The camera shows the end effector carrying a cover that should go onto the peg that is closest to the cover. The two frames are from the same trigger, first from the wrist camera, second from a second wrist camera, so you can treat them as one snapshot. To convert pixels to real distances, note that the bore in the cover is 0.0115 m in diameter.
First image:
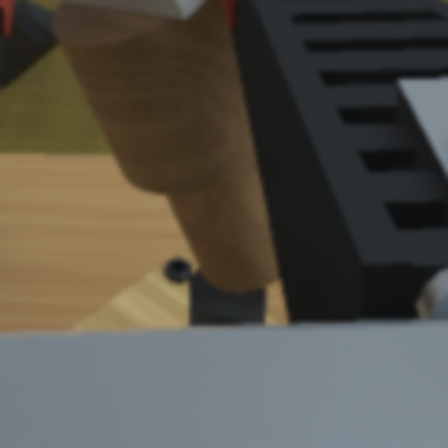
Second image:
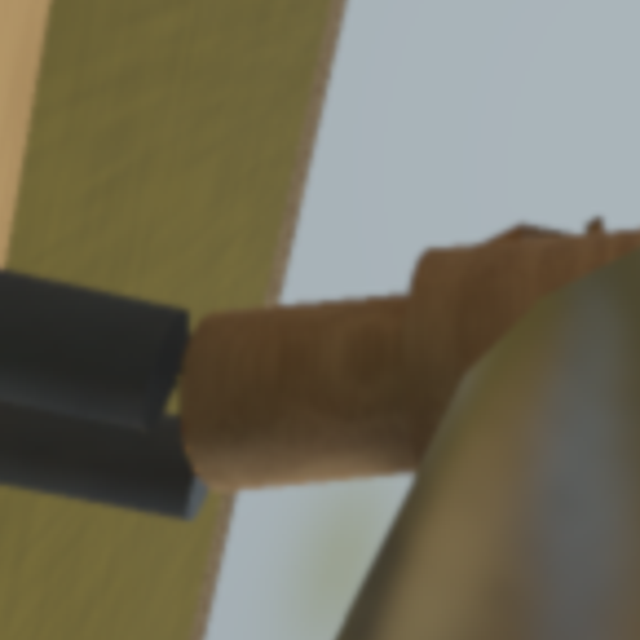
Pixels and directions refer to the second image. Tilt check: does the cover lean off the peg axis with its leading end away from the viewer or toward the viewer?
Away
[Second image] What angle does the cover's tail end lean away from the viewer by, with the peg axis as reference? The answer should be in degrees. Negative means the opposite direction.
-13.6
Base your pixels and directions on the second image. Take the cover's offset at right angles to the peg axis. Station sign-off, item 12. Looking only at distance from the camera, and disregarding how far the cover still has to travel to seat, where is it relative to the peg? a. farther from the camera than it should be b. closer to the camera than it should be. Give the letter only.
a
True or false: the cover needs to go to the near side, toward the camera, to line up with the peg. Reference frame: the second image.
True
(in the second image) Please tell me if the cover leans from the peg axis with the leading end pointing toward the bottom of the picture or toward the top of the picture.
Down
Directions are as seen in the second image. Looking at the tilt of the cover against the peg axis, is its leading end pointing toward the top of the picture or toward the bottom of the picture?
Down
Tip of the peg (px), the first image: (227, 287)
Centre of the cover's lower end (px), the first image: (253, 245)
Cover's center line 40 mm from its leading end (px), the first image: (149, 16)
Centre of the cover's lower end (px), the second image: (218, 401)
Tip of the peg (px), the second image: (167, 369)
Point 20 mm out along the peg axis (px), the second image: (389, 415)
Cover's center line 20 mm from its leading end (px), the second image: (429, 380)
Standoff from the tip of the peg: 0.4 cm
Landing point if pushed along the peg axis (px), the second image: (173, 391)
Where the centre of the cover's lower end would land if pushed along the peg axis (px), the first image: (253, 269)
